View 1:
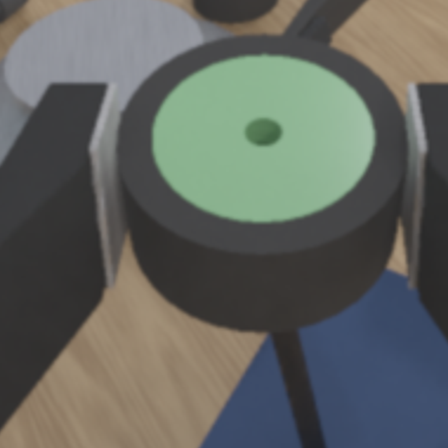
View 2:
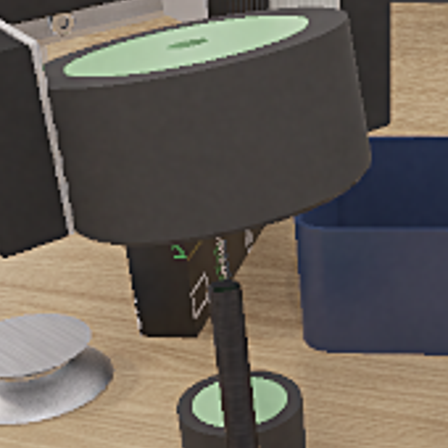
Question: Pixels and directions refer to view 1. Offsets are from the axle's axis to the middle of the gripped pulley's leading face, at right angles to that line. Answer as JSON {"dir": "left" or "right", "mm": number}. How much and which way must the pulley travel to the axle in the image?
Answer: {"dir": "left", "mm": 1.4}
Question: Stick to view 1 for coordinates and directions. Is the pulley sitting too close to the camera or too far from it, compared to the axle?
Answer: Too far
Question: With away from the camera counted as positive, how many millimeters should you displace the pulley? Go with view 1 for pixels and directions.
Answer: -3.2 mm
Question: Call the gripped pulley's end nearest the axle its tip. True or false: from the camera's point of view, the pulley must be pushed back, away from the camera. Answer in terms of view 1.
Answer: False
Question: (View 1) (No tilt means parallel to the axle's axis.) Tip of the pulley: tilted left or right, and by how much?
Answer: Left by 8.2°
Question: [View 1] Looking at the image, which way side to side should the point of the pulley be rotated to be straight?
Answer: Right
